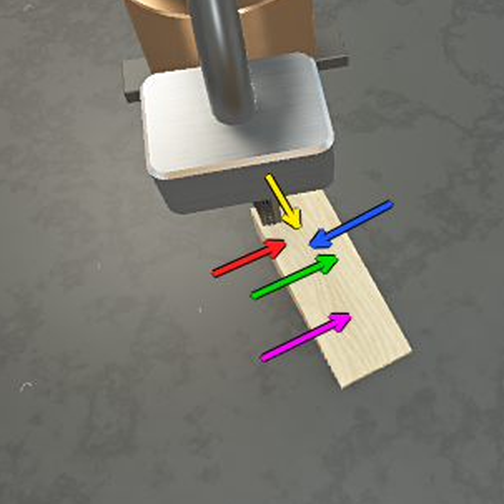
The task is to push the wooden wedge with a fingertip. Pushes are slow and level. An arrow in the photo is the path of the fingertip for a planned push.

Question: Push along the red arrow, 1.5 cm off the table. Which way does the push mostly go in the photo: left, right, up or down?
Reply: right

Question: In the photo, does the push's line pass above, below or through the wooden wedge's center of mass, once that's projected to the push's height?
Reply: Above it

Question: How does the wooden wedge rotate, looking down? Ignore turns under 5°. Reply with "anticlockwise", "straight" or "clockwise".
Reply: clockwise
